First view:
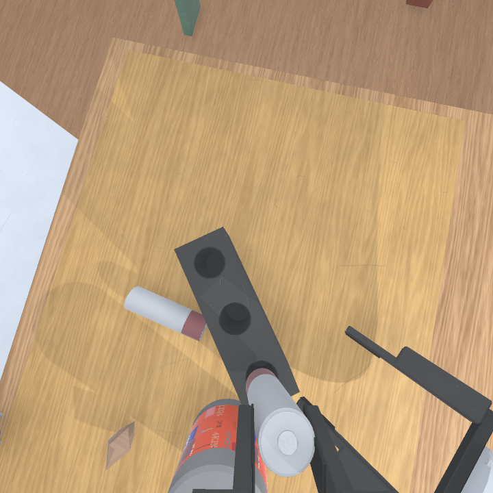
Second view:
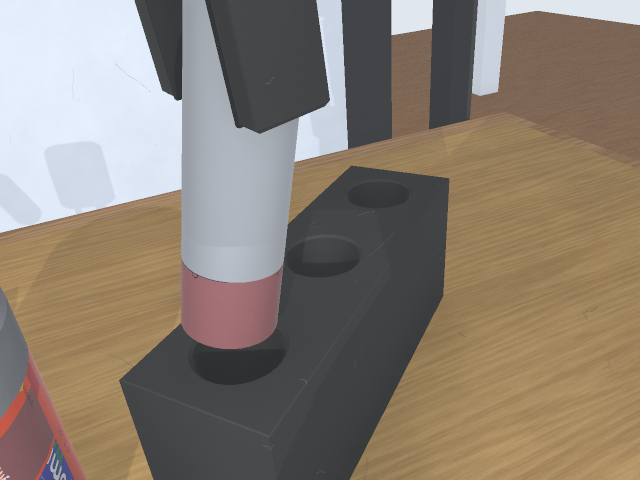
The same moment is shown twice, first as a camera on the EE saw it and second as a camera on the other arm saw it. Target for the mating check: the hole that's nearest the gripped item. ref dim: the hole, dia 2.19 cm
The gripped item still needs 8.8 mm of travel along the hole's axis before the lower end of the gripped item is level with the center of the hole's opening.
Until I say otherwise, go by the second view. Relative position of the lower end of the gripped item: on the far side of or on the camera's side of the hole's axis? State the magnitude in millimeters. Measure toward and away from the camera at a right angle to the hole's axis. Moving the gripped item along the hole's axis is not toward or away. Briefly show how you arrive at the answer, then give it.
The second view: tip at (229,319), hole at (239,347)
The first view: tip at (262,386), hole at (261,378)
Let g be the gap along the axis, d the offset away from the second view's camera, and s the offset to the right in the second view
s ≈ -0.9 mm
In the second view it looks 6.5 mm out along the axis: 0.76 g + 0.64 d = 6.5
In the first view it looks 0.0 mm across the axis (right is positive): -0.87 d + 0.48 s = 0.0
Solving: g = 9.0 mm, d = -0.5 mm
Answer: Camera's side, 0.5 mm

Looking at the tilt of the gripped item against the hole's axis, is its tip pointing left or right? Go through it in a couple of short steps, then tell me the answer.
Tip at (229,319)
30 mm back along its center line: (236,195)
If it were straight, that would be at (206,197)
The difference has a component of 30.5 px right
At about 5.2 px/mm, that's 30.5 / 5.2 = 5.9 mm
Its back end leans asin(5.9 / 30) = 11° that way, so its tip points left
Answer: Left
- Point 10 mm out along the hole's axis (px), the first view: (262,385)
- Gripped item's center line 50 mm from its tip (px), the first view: (276,418)
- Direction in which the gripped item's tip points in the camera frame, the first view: [-0.08, 0.28, 0.96]
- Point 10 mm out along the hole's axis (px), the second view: (232,313)
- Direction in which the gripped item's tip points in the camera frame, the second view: [-0.12, 0.88, 0.47]
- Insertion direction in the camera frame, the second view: [0.07, 0.86, 0.51]
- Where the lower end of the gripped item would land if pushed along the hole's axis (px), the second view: (235,349)
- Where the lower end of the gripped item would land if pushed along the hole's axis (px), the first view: (261,379)
